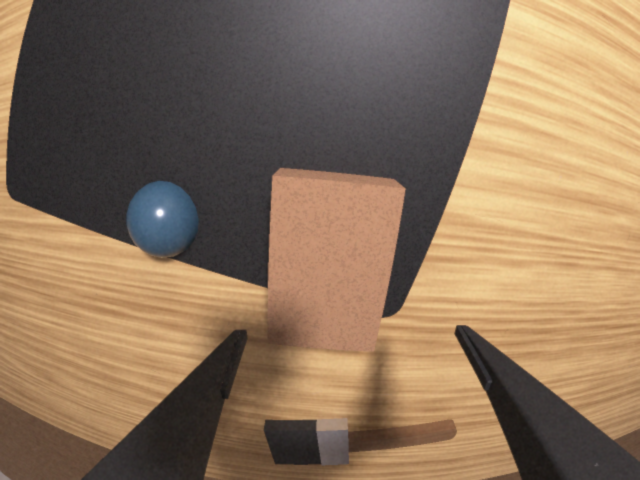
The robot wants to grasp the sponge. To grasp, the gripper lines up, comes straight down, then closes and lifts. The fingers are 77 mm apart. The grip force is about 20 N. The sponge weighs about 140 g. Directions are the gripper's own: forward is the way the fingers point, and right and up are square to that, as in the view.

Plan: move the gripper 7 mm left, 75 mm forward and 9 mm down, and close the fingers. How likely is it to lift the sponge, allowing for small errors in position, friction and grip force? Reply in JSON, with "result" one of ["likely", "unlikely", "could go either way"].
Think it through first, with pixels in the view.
Open fingertips: (263, 268) and (396, 267)
Their height above the table: 13 mm
Way in: clear.
The fingers overlap it by 15 mm from their tips.
Width at the pads: 64 mm
Once gripped, the pads press on it about 5° from head-on.
Weight: about 140 g
Center of mass: (329, 264), 4 mm horizontally from the middle of where it's gripped
The pads can hold that.
Answer: {"result": "likely"}

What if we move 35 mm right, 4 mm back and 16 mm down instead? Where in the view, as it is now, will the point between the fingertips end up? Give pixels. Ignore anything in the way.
(440, 369)

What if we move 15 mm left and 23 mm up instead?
(309, 277)

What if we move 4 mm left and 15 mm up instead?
(342, 298)

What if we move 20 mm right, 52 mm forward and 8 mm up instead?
(385, 256)
